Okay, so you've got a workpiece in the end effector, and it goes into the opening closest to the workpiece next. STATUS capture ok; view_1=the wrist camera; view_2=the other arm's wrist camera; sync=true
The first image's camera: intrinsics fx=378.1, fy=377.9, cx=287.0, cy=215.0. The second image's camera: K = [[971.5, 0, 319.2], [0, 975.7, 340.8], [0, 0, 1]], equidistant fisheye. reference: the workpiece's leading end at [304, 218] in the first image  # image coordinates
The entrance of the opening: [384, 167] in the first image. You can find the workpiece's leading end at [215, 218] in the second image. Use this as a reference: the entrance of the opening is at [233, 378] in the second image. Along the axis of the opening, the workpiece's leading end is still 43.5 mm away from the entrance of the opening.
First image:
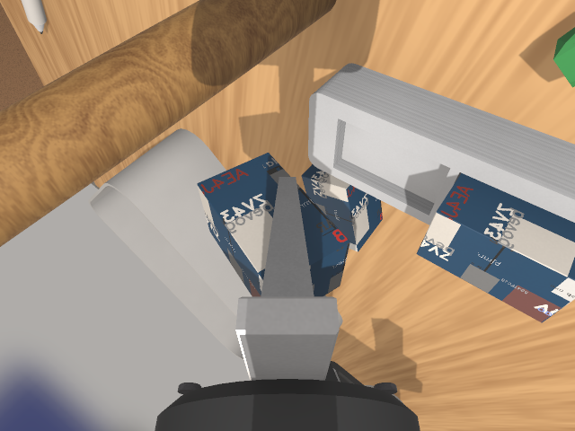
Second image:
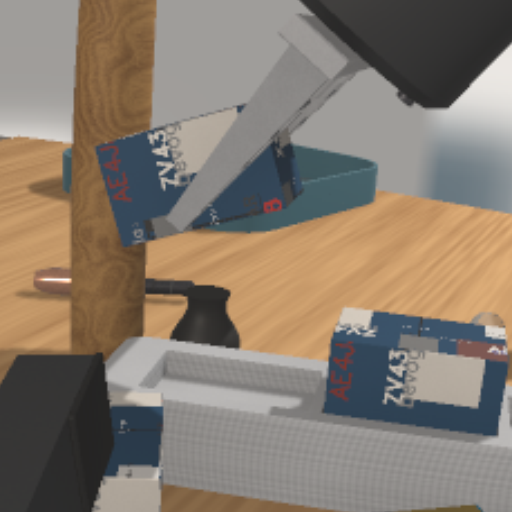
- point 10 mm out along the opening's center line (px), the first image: [371, 182]
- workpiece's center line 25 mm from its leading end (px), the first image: [242, 250]
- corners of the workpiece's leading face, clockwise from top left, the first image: [268, 152], [350, 241], [340, 285], [271, 201]
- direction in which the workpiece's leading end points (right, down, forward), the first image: [0.84, -0.43, 0.34]
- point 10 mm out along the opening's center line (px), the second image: [235, 345]
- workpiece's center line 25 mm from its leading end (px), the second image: [191, 130]
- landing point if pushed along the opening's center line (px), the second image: [207, 366]
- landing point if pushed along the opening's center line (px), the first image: [367, 148]
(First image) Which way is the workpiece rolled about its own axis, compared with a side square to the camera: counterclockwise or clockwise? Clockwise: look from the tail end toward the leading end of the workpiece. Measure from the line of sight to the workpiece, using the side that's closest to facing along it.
counterclockwise
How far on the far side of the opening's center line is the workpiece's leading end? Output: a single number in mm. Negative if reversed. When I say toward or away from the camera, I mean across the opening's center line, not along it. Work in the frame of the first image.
-2.6
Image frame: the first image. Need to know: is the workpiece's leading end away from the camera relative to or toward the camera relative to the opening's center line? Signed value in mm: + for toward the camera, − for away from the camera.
2.6
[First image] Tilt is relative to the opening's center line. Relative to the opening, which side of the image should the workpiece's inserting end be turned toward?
Left
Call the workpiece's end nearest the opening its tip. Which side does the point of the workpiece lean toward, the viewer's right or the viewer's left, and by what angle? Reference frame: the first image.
The viewer's right, 19.2°
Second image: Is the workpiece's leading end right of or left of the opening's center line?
left
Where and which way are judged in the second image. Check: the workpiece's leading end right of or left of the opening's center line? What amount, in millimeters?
left, 7.4 mm
